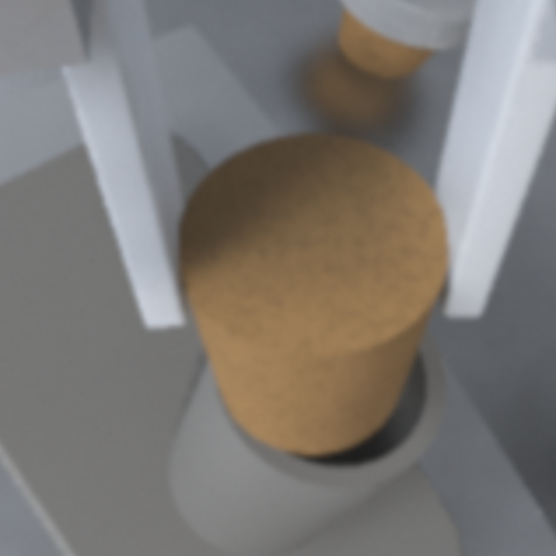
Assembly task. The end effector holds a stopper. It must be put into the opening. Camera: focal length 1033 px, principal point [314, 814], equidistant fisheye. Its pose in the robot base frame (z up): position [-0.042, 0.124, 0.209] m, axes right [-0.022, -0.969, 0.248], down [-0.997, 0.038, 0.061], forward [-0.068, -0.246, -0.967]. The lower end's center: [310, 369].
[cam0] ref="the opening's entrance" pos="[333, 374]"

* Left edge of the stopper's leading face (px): [218, 370]
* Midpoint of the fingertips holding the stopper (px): [311, 264]
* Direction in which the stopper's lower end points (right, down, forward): [-0.01, -0.01, 1.00]
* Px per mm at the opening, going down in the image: 7.1

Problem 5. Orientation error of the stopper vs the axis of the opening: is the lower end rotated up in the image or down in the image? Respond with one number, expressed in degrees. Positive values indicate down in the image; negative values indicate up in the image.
3

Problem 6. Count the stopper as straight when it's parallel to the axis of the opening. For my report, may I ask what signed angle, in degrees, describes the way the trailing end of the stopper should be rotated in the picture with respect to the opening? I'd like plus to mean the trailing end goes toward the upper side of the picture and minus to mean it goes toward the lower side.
-3°

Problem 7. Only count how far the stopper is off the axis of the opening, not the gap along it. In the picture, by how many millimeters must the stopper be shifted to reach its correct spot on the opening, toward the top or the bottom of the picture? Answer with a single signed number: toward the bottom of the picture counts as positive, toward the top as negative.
-1.1 mm

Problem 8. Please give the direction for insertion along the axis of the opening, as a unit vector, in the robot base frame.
[0.00, 0.00, -1.00]
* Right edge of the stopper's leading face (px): [403, 369]

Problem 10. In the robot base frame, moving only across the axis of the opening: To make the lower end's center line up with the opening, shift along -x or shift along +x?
+x
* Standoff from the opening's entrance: 3.9 mm
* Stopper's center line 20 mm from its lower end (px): [312, 294]

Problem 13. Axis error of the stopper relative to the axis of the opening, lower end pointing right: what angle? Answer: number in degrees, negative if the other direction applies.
14

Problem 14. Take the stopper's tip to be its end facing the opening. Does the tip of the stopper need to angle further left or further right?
Further left
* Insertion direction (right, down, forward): [-0.25, -0.06, 0.97]
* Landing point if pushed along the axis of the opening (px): [303, 379]

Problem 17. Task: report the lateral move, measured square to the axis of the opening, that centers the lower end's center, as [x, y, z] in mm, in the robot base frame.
[1.0, -4.1, 0.0]

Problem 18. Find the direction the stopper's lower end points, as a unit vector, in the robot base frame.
[-0.06, -0.24, -0.97]
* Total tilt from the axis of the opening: 14 degrees
